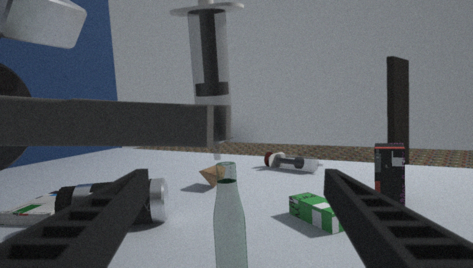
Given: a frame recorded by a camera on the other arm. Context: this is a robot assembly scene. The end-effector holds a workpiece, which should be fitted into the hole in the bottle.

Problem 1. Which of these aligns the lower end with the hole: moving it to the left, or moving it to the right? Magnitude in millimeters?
right, 4.2 mm
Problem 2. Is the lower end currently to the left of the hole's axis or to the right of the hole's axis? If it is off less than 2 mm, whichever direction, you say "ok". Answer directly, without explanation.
left
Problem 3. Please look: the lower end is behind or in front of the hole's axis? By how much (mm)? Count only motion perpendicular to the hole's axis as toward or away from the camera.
Can't tell exactly from this view: probably between 10.0 mm in front and 2.0 mm behind. A closer look or another angle would help.
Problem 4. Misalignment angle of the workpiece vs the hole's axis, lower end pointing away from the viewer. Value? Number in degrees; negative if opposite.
5
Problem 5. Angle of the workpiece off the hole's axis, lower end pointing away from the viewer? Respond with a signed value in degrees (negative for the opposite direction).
5
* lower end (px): (217, 159)
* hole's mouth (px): (225, 163)
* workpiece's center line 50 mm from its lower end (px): (210, 64)
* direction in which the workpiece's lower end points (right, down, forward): [0.06, 0.98, 0.19]
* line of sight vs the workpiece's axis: 75°
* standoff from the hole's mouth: 2.6 mm
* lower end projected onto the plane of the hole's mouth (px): (217, 164)
